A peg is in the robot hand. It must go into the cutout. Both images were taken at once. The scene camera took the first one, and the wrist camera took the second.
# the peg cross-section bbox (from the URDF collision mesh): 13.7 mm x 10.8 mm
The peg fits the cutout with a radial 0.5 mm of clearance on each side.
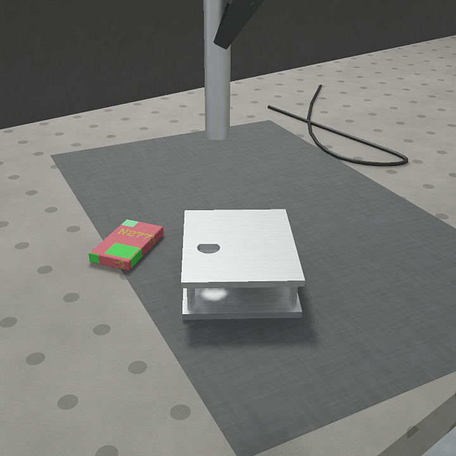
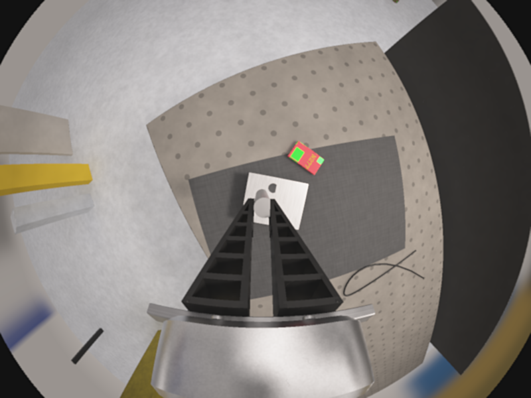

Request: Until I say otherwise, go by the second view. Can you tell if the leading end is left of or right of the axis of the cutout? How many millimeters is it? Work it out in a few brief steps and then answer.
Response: Leading end at (262, 195), cutout at (273, 188)
Gap along the axis ≈ 83.3 mm
Pushed straight in, it lands at (261, 189)
Its miss has a component of 12.1 px left
Scale that way ≈ 0.66 px/mm
Offset = 12.1 / 0.66 = 18.3 mm
Final answer: Left, 18.3 mm
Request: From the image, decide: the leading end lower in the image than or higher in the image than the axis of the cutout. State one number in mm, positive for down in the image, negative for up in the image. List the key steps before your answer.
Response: Leading end at (262, 195), cutout at (273, 188)
Gap along the axis ≈ 83.3 mm
Pushed straight in, it lands at (261, 189)
Its miss has a component of 1.3 px down in the image
Scale that way ≈ 0.66 px/mm
Offset = 1.3 / 0.66 = 2.0 mm
Final answer: 2.0
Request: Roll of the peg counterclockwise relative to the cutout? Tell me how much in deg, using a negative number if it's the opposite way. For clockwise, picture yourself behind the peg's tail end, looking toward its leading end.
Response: 9
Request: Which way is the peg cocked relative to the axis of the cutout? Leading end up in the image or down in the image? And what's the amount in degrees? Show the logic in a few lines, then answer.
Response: Leading end at (262, 195)
50 mm back along its center line: (263, 202)
If it were straight, that would be at (263, 202)
The difference has a component of 0.0 px down in the image
At about 1.24 px/mm, that's 0.0 / 1.24 = 0.0 mm
Its tail end leans asin(0.0 / 50) = 0° that way
Final answer: 0 degrees
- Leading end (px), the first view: (217, 135)
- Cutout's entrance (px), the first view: (208, 247)
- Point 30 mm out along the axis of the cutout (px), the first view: (208, 206)
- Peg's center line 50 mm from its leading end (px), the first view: (217, 43)
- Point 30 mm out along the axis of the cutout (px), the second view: (274, 189)
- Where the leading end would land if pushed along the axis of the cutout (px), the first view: (217, 261)
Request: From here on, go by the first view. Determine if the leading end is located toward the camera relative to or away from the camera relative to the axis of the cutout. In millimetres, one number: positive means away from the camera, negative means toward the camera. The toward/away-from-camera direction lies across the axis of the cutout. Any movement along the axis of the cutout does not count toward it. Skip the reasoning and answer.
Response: -17.5
